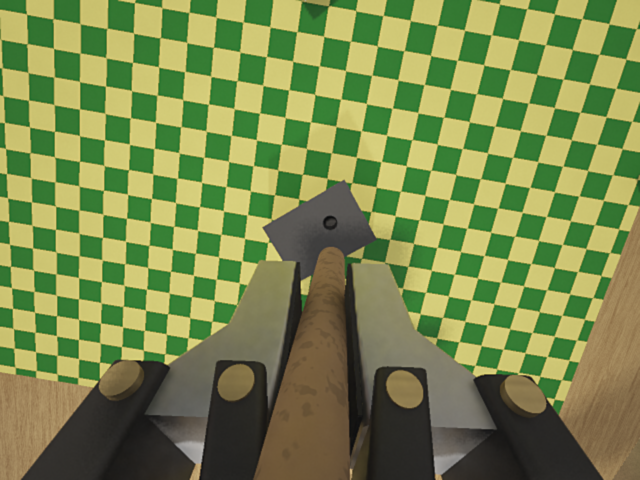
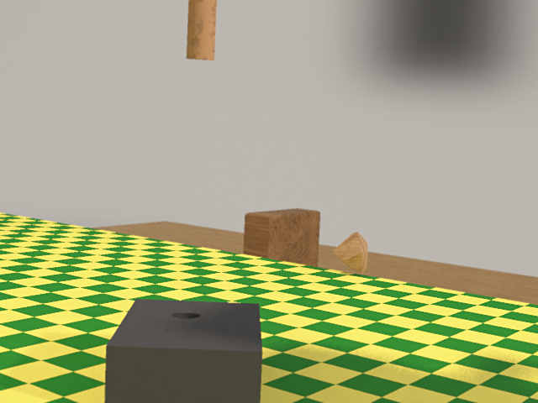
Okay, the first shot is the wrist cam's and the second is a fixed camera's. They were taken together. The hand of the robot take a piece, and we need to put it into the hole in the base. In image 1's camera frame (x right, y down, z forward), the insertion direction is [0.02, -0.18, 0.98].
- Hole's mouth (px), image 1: [330, 222]
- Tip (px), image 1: [331, 259]
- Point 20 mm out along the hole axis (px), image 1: [330, 226]
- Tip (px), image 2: [200, 59]
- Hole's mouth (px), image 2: [185, 314]
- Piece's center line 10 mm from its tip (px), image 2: [201, 28]
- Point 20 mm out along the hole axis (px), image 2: [188, 257]
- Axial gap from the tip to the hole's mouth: 86.2 mm
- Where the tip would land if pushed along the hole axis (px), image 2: [190, 316]
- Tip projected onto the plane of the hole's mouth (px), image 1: [328, 226]

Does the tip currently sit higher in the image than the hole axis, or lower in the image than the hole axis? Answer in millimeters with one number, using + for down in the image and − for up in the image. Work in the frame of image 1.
+2.6

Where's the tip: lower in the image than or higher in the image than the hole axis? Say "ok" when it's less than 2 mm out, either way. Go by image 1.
Lower

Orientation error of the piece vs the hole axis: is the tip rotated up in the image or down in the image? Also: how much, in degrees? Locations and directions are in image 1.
2 deg up

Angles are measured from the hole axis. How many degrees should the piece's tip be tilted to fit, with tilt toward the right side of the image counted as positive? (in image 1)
-3°

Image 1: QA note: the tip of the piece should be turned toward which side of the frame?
Left

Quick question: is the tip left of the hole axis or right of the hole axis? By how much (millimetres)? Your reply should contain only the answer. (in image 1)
0.9 mm left

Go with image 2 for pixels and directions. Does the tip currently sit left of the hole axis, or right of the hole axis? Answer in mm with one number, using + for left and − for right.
-1.7

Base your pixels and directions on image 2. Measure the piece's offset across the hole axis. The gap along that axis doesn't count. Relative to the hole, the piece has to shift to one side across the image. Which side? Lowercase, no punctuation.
left
